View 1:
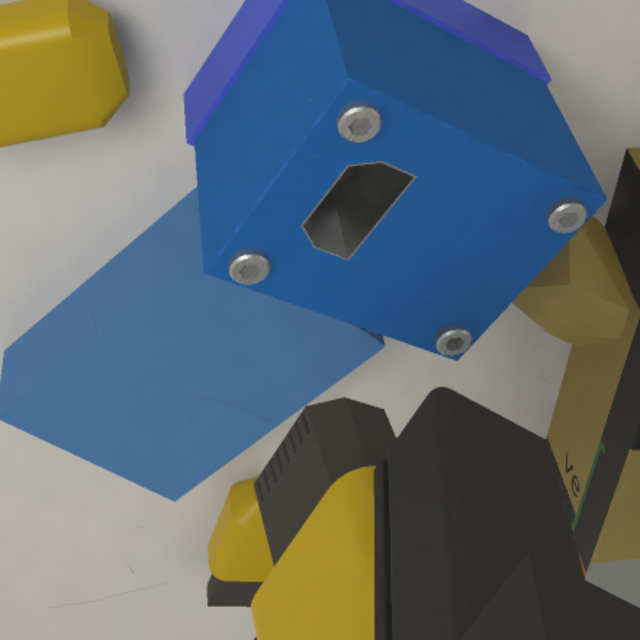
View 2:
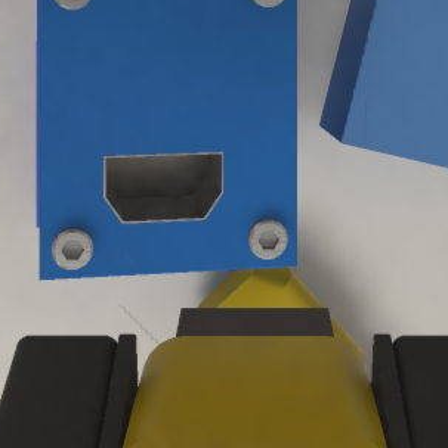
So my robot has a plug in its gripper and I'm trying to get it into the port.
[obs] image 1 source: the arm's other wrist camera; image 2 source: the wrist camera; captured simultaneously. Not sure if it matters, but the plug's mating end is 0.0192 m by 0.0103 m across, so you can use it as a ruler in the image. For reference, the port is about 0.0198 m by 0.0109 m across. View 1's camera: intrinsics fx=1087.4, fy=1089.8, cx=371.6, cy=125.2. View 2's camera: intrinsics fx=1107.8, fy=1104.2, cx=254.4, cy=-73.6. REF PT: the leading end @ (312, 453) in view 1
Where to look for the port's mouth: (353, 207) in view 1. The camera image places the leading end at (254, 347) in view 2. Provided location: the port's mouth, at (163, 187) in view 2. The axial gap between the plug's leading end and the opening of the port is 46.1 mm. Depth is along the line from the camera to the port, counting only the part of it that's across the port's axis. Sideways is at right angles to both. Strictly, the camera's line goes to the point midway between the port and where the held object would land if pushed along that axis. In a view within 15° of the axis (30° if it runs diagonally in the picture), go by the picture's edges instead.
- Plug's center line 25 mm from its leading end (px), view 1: (365, 616)
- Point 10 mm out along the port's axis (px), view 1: (363, 249)
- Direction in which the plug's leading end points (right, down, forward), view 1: [-0.28, -0.46, 0.85]
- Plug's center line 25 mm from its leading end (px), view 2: (254, 433)
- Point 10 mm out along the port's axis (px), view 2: (169, 202)
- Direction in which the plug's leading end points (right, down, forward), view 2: [0.00, 0.01, 1.00]
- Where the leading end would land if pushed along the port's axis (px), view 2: (207, 245)
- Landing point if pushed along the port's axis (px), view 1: (276, 218)
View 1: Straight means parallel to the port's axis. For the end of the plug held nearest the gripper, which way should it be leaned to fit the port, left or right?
left
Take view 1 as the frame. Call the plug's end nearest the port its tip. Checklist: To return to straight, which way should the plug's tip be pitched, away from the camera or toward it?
The tip should be pitched 7° toward the camera.
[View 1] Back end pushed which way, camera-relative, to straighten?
Away from the camera.
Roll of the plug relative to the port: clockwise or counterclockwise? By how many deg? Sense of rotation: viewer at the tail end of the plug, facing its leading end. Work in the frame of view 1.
0°
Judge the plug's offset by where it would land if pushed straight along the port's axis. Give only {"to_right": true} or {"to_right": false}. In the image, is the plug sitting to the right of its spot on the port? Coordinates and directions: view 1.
{"to_right": false}
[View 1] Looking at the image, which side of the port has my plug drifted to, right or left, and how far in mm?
Left, 12.7 mm
